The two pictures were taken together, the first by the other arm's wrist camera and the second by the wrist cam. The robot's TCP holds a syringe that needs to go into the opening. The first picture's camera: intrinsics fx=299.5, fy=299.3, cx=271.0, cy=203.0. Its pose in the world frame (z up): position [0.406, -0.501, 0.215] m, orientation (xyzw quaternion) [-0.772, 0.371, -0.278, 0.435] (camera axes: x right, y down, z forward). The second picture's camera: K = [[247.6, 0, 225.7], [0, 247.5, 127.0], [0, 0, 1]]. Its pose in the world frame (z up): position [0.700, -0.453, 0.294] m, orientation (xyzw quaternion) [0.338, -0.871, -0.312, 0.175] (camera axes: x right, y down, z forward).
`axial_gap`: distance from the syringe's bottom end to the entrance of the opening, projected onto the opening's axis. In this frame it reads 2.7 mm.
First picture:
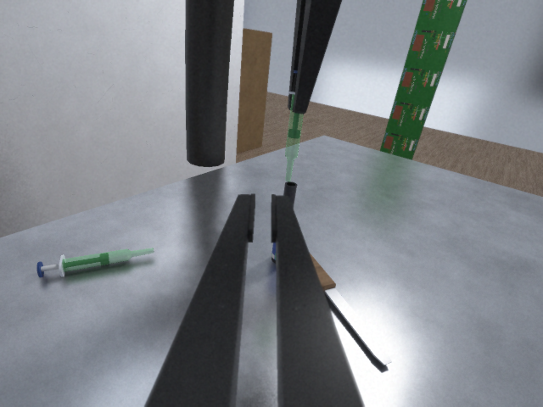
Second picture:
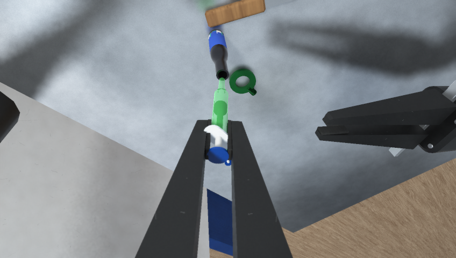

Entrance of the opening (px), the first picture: (291, 184)
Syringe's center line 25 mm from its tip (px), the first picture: (291, 152)
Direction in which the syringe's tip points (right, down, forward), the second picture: [0.02, -0.65, 0.76]
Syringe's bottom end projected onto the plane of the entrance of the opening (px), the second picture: (221, 78)
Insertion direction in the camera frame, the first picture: [-0.11, 0.88, 0.47]
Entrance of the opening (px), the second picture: (222, 75)
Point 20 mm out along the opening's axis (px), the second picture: (224, 88)

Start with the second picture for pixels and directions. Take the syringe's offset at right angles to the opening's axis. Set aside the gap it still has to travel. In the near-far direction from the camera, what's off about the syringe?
It's too far from the camera.

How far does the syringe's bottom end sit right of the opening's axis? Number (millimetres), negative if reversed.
-1

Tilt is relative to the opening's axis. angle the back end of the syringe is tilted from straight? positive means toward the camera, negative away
+2°

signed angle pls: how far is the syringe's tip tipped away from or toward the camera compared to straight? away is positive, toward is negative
+2°
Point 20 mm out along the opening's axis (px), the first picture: (294, 162)
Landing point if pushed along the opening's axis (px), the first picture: (287, 183)
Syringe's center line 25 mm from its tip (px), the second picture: (221, 96)
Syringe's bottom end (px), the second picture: (222, 80)

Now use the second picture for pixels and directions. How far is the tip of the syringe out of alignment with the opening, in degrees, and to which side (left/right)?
6 degrees, right

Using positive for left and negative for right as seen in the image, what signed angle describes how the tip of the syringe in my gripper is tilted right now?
-6°
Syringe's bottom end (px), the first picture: (287, 180)
